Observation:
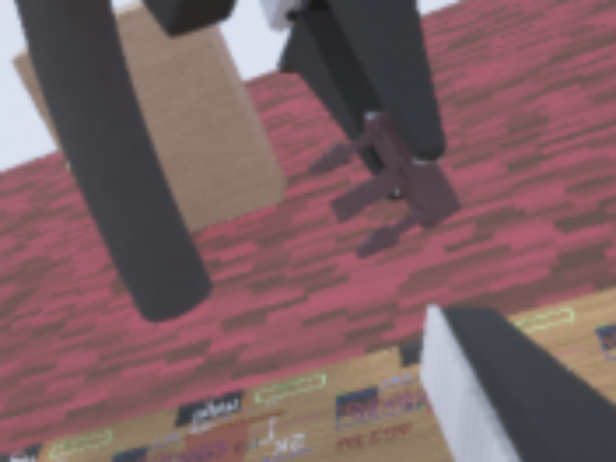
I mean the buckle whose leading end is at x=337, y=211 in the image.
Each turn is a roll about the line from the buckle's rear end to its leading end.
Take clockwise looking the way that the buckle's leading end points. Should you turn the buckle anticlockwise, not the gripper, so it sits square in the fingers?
no
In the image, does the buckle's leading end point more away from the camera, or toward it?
toward
